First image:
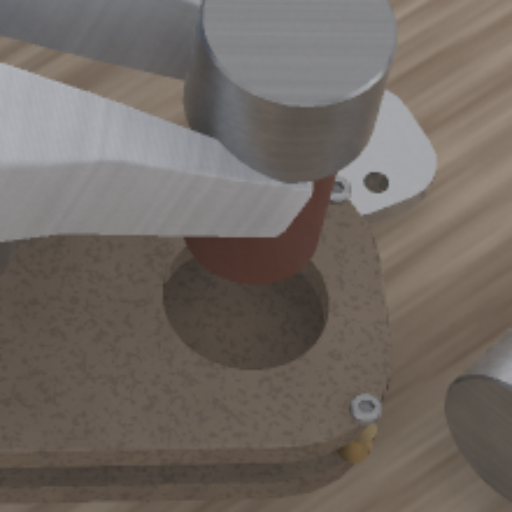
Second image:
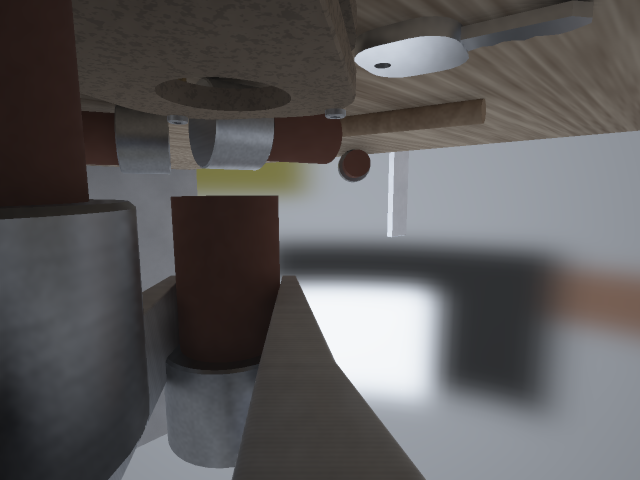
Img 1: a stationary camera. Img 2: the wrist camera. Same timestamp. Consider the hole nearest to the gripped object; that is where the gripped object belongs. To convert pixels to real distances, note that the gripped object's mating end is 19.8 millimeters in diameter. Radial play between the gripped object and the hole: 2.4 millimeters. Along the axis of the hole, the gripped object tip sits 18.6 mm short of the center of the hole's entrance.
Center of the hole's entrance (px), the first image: (245, 298)
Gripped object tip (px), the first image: (250, 227)
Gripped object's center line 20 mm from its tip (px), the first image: (270, 144)
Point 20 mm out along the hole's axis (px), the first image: (264, 222)
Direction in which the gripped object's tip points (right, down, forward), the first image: [-0.04, 0.51, 0.86]
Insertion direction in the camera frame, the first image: [-0.04, 0.50, 0.86]
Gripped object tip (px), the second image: (226, 196)
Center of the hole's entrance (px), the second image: (226, 97)
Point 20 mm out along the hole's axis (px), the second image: (229, 203)
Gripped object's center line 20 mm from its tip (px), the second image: (230, 297)
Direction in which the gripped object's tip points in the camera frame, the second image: [-0.01, -0.99, -0.14]
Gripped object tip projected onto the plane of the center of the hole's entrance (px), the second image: (222, 94)
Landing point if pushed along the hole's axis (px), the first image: (233, 297)

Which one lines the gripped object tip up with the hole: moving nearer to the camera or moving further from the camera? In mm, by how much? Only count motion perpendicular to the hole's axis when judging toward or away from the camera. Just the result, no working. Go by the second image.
Further, 1.8 mm

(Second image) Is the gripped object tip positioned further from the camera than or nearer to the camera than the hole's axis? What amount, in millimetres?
Nearer, 1.8 mm

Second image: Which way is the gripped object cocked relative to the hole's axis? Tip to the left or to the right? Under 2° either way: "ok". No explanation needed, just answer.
ok
